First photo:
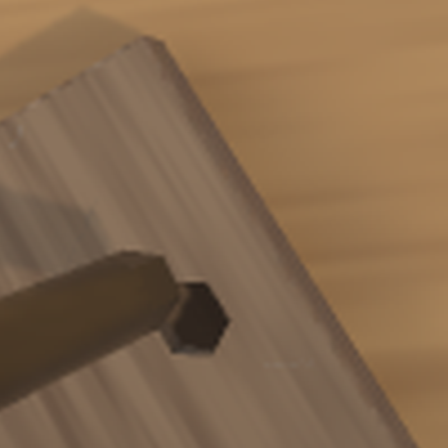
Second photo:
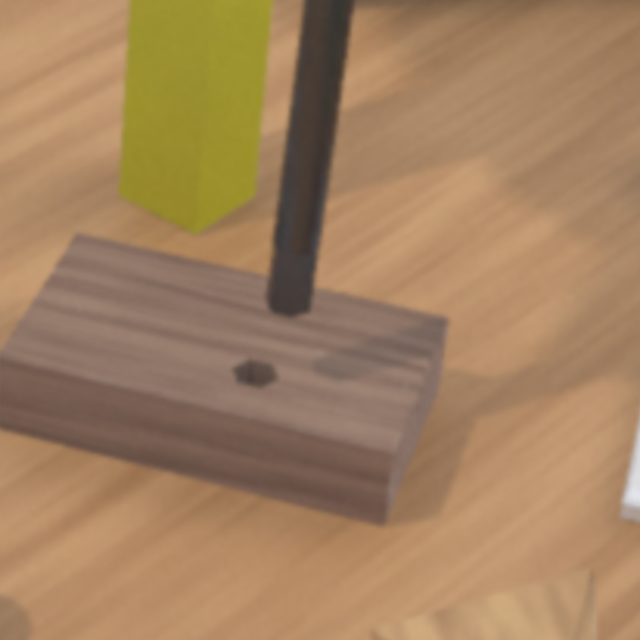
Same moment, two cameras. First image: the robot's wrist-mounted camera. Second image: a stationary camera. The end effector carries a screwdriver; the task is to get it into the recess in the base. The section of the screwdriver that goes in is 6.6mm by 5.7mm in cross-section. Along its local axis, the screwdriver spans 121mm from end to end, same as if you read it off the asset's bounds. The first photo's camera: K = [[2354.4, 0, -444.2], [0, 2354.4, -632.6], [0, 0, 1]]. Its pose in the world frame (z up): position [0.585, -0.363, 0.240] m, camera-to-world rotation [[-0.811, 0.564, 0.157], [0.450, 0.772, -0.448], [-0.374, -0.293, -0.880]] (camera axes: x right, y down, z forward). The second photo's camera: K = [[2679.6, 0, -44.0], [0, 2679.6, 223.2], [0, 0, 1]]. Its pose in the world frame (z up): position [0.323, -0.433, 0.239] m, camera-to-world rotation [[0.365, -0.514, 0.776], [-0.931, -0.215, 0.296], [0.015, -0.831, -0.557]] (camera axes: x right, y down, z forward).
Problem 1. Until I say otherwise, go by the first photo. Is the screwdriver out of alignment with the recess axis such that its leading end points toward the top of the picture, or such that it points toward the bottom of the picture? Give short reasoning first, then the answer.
Leading end at (144,287)
30 mm back along its center line: (33,337)
If it were straight, that would be at (80,308)
The difference has a component of 30.1 px toward the bottom of the picture
At about 14.8 px/mm, that's 30.1 / 14.8 = 2.0 mm
Its back end leans asin(2.0 / 30) = 4° that way, so its leading end points toward the top of the picture
Answer: up
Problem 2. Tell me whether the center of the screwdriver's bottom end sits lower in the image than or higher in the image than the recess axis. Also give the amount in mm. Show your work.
Leading end at (144,287), recess at (189,318)
Gap along the axis ≈ 12.1 mm
Pushed straight in, it lands at (165,281)
Its miss has a component of 37.2 px toward the top of the picture
Scale that way ≈ 12.22 px/mm
Offset = 37.2 / 12.22 = 3.0 mm
Answer: 3.0 mm higher
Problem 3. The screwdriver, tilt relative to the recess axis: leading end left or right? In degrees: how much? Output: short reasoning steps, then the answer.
Leading end at (144,287)
30 mm back along its center line: (33,337)
If it were straight, that would be at (80,308)
The difference has a component of 50.1 px left
At about 13.76 px/mm, that's 50.1 / 13.76 = 3.6 mm
Its back end leans asin(3.6 / 30) = 7° that way, so its leading end points right
Answer: 7° right
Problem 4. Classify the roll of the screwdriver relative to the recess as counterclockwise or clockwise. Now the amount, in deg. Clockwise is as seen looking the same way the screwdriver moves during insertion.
6° clockwise
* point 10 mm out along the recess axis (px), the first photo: (173,325)
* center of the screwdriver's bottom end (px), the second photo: (287,308)
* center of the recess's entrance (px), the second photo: (255,373)
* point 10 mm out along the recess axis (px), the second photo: (260,315)
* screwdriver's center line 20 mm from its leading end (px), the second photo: (305,176)
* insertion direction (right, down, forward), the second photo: [-0.01, 0.83, 0.56]
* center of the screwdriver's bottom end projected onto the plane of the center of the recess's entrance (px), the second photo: (280,378)
